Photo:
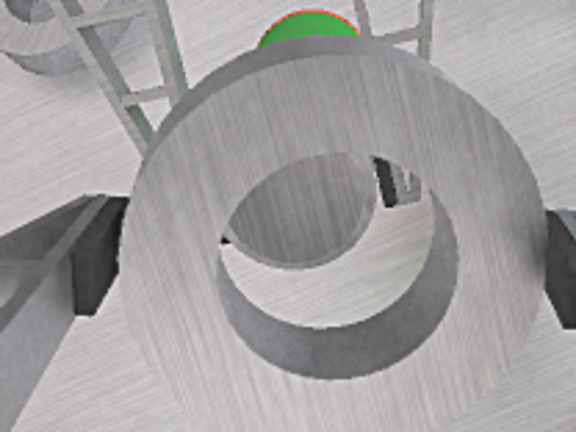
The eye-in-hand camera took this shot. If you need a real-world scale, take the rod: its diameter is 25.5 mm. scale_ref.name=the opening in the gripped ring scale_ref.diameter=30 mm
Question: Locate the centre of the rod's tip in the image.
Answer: (292, 196)

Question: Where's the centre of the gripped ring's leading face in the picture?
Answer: (326, 228)

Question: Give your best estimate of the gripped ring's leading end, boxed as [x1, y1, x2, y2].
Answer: [130, 36, 514, 399]

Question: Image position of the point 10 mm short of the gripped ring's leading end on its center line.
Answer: (334, 253)

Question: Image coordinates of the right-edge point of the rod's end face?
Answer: (363, 203)

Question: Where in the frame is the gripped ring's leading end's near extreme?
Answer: (348, 35)

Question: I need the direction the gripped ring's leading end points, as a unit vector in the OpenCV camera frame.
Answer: [-0.13, -0.31, 0.94]

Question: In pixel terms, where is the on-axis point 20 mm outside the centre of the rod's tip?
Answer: (284, 241)

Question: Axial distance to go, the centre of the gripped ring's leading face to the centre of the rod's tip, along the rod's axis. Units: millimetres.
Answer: 13.6 mm

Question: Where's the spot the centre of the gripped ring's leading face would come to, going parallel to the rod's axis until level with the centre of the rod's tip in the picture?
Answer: (328, 198)

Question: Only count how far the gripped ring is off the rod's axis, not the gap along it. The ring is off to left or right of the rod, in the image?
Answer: Right

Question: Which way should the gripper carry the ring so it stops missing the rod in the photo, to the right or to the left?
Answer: It should carry it to the left.

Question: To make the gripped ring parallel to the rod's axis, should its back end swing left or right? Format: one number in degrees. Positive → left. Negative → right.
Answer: +6

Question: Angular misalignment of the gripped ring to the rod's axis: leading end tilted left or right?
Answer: Left

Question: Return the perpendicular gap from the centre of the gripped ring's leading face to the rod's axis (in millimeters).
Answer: 5.4
